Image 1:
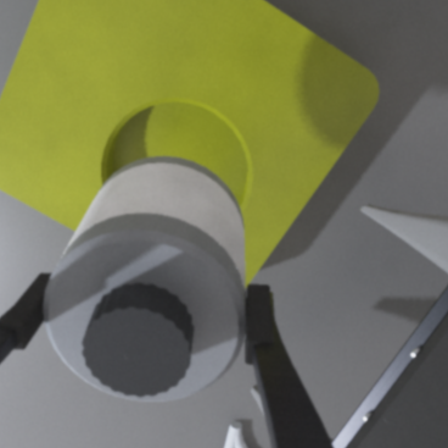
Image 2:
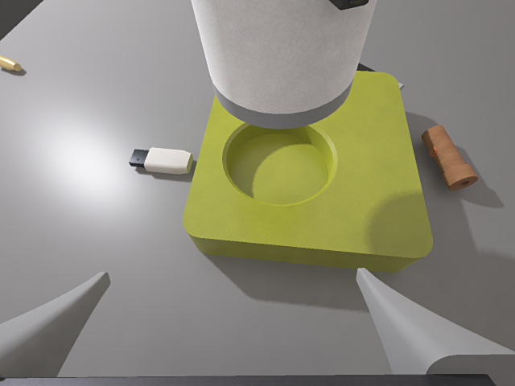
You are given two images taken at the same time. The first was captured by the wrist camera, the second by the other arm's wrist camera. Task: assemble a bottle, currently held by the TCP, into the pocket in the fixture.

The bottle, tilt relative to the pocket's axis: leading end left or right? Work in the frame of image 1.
left
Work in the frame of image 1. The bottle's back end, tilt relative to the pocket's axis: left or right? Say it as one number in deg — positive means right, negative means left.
2
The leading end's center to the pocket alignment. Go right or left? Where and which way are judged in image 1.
left
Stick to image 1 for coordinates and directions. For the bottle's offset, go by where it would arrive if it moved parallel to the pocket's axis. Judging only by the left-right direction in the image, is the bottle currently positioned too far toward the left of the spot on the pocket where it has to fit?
No
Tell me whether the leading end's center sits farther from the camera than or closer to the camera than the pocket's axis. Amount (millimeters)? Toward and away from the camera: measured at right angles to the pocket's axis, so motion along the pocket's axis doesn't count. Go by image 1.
2 mm farther
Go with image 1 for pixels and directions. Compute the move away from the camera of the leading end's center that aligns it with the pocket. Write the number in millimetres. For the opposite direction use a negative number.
-2
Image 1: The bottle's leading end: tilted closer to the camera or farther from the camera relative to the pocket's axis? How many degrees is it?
3° closer
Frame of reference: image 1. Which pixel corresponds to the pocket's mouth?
(176,177)
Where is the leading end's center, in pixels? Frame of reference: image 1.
(167,229)
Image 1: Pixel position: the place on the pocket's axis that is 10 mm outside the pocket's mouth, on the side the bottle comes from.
(173,184)
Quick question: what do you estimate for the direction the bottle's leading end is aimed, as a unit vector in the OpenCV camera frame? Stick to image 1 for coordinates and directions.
[0.07, -0.51, 0.86]
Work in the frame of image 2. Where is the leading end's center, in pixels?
(281,80)
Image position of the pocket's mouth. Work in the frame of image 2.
(279,155)
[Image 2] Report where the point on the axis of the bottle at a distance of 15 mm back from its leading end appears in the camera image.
(282,45)
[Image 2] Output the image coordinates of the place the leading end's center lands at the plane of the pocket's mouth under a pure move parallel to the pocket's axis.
(276,160)
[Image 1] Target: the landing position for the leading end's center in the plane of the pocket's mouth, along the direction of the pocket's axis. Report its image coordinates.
(182,185)
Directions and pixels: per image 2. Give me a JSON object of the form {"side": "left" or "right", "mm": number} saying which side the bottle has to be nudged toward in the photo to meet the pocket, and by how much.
{"side": "right", "mm": 2}
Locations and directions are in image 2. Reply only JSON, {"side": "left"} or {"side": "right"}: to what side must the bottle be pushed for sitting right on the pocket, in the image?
{"side": "right"}
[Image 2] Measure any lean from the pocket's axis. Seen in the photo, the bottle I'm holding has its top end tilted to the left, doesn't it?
Yes
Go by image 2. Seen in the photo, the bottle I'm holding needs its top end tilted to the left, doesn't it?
No
